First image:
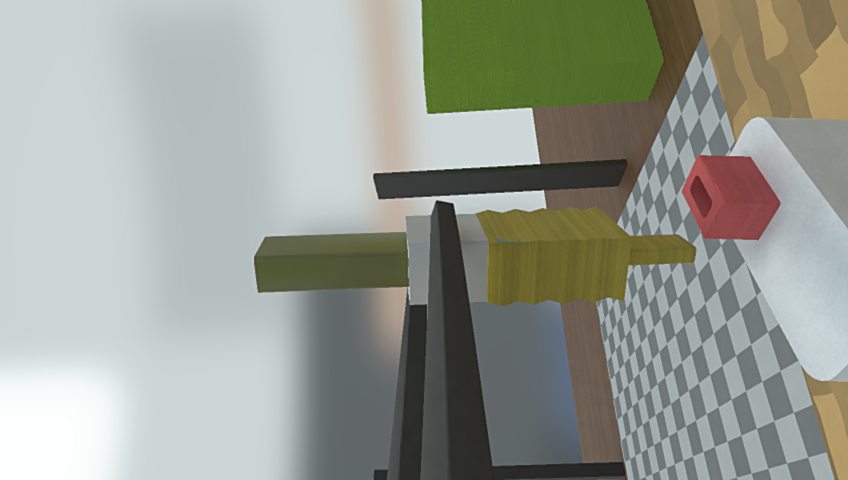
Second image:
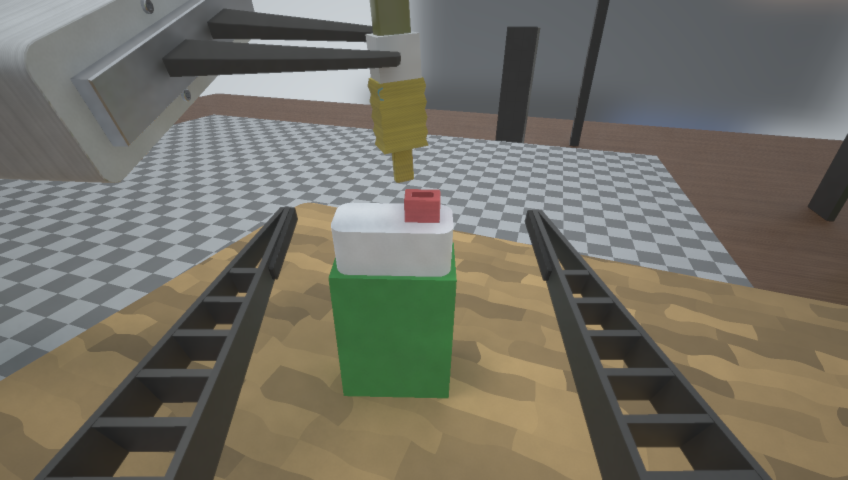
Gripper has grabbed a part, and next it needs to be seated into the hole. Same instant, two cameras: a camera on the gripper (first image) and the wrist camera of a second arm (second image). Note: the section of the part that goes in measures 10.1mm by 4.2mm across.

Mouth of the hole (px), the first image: (700,196)
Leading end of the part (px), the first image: (685,248)
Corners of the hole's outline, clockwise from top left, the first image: (696,172), (713,203), (704,220), (688,189)
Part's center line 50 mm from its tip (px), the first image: (479,255)
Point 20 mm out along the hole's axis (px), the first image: (618,194)
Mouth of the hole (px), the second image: (422,194)
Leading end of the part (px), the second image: (404,180)
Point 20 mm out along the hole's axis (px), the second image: (423,157)
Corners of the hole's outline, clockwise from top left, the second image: (411,191), (433,192), (433,197), (410,197)
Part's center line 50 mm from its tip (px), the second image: (395,76)
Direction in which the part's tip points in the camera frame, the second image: [0.05, 0.83, 0.56]
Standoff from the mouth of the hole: 4 mm
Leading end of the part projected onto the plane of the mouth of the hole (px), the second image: (404,186)
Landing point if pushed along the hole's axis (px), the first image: (701,248)

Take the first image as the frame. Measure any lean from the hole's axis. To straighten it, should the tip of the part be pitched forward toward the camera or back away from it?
The tip should be pitched forward toward the camera.

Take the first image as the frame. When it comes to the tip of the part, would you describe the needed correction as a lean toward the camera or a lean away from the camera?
Toward

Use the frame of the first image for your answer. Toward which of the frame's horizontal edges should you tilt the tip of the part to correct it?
Toward the bottom edge

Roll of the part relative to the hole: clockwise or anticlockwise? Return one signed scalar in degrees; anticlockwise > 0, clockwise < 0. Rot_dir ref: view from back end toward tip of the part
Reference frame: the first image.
24

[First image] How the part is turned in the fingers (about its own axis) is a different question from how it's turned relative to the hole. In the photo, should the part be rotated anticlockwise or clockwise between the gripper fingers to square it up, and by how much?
It should be rotated 25° clockwise between the fingers.

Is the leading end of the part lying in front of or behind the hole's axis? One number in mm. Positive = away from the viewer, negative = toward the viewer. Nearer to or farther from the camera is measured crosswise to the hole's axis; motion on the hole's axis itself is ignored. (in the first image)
-2

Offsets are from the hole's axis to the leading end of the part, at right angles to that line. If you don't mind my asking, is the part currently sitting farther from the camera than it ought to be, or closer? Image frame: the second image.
farther

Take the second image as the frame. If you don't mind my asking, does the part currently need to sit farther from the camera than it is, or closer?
closer
